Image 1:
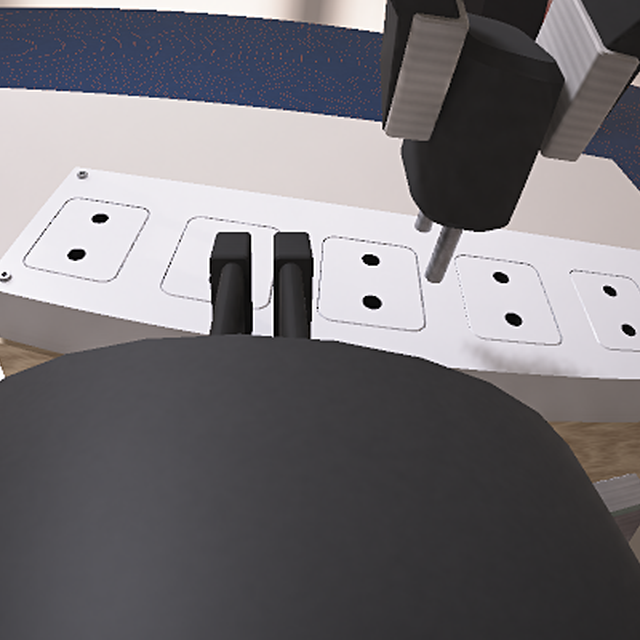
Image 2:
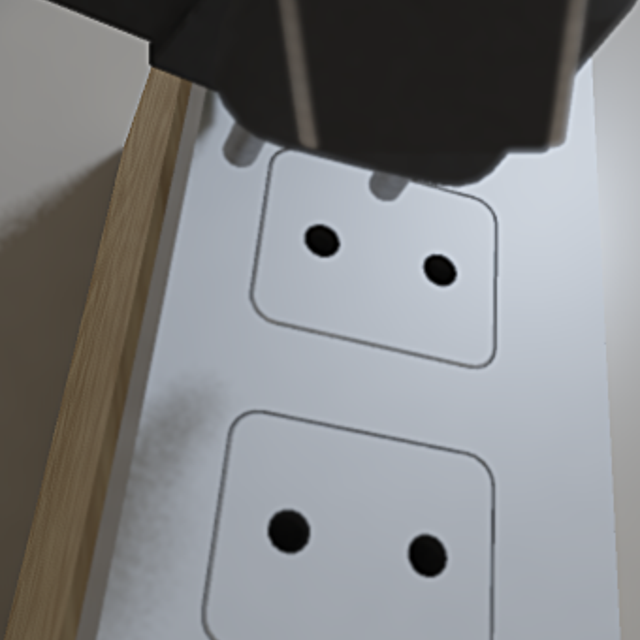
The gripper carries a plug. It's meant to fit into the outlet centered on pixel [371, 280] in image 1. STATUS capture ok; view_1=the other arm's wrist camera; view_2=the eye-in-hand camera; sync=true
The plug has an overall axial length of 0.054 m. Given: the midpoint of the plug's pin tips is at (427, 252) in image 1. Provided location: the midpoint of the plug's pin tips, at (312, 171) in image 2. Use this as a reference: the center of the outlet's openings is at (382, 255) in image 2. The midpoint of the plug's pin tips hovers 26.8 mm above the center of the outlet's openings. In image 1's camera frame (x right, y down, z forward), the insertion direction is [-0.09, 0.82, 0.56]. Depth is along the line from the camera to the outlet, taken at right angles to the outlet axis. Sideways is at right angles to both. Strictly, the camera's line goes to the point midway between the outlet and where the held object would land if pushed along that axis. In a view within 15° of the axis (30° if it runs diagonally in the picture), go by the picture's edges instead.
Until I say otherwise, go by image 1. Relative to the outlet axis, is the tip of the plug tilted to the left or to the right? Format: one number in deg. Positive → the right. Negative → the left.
-2

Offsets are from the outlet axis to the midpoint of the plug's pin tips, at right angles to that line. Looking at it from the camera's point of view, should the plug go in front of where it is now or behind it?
behind

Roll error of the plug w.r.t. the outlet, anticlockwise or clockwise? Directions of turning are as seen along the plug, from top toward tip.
anticlockwise
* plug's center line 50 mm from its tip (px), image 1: (494, 52)
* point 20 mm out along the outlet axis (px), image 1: (386, 225)
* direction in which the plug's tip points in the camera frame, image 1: [-0.13, 0.82, 0.56]
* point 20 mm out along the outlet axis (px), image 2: (432, 187)
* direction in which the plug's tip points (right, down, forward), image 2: [-0.38, 0.51, 0.77]
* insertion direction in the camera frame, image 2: [-0.38, 0.54, 0.75]
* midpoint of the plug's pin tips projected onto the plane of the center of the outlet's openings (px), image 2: (254, 270)
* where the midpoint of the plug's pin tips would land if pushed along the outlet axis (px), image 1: (400, 329)

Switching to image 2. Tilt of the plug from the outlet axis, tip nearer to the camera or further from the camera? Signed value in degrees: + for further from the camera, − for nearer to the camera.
2

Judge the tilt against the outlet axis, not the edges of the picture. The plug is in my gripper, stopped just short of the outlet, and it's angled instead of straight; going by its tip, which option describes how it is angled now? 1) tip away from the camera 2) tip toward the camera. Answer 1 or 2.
1

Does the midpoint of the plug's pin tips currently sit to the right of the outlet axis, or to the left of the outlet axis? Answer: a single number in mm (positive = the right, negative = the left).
-14.3

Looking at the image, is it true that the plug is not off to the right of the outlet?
Yes

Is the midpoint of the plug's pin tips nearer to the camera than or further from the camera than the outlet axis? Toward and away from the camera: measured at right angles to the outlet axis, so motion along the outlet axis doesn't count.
nearer

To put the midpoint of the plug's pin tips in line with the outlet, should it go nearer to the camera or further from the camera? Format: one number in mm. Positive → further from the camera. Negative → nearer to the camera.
14.5
